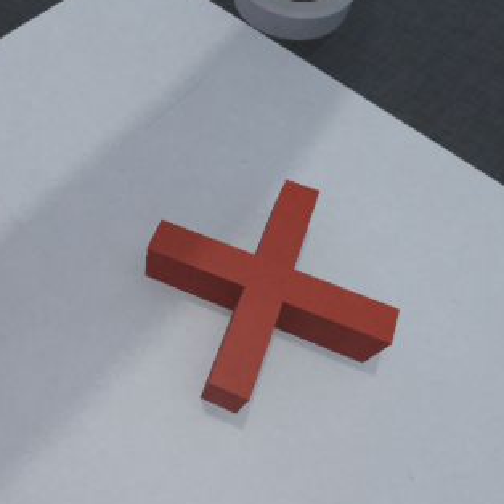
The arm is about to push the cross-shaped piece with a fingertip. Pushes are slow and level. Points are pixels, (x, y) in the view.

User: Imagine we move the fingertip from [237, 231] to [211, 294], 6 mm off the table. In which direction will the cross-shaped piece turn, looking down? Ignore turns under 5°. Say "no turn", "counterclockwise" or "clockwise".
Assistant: counterclockwise
